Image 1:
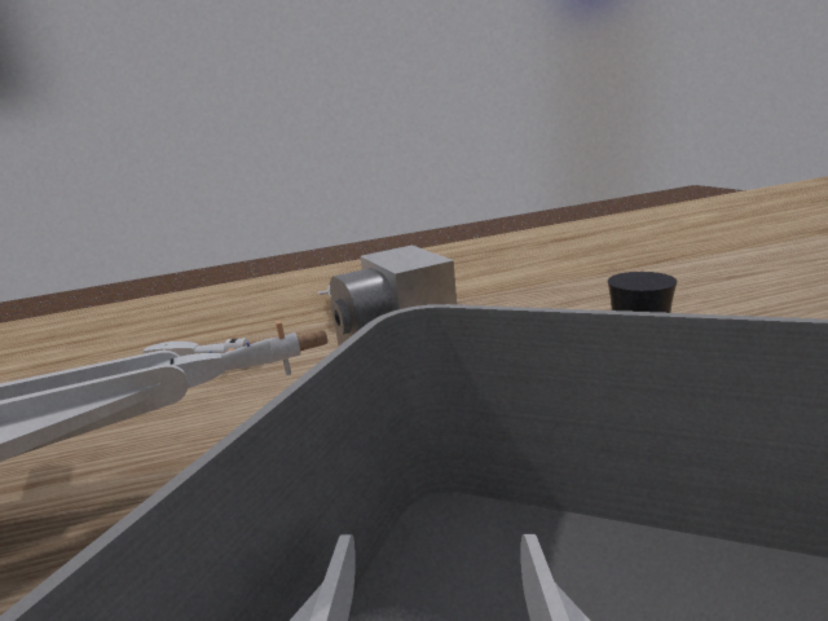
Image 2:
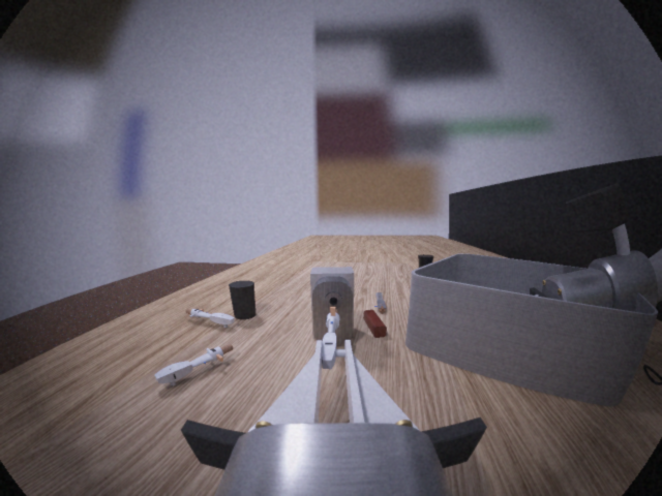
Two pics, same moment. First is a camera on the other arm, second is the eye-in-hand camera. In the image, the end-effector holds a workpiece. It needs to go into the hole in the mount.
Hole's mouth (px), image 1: (337, 317)
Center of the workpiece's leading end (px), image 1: (326, 336)
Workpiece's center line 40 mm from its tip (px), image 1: (216, 364)
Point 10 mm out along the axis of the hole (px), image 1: (311, 324)
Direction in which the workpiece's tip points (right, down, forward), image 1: [0.92, -0.23, 0.33]
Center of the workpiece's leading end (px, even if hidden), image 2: (334, 311)
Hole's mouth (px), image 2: (333, 301)
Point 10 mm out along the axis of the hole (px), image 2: (333, 306)
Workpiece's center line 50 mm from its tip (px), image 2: (329, 347)
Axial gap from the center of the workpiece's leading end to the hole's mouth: 5.5 mm
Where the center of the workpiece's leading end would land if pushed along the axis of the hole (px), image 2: (334, 308)
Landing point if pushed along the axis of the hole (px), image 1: (339, 333)
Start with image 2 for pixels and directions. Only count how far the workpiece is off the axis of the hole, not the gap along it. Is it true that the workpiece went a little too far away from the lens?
Yes
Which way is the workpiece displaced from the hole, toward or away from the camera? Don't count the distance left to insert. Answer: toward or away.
away
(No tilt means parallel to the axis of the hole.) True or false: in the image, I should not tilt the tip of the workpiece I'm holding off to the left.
False
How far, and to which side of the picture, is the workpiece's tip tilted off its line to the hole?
3° to the right
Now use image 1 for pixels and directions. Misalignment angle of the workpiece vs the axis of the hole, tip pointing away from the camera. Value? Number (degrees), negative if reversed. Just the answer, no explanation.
-3
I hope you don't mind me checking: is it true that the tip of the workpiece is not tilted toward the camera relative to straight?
No
